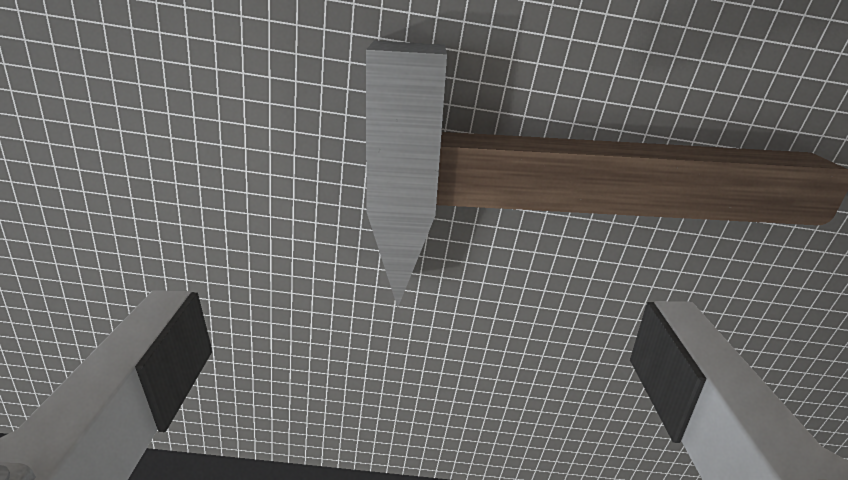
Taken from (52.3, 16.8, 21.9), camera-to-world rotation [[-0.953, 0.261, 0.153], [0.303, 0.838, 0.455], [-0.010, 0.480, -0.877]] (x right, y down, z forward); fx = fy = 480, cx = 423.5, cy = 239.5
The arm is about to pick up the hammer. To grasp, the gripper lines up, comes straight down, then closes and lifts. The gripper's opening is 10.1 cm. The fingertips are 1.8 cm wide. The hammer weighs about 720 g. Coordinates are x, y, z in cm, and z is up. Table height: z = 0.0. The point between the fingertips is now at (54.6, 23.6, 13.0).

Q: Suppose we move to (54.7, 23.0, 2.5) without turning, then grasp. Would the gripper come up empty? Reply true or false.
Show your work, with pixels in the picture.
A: Open fingertips: (298, 155) and (537, 160)
Their height above the table: 2.5 cm
Way in: clear.
The fingers overlap it by 0.5 cm from their tips.
Width at the pads: 3.0 cm
Once gripped, the pads press on it head-on.
Weight: about 720 g
Center of mass: (425, 161), 1.1 cm horizontally from the middle of where it's gripped
The pads can hold that.
Answer: false
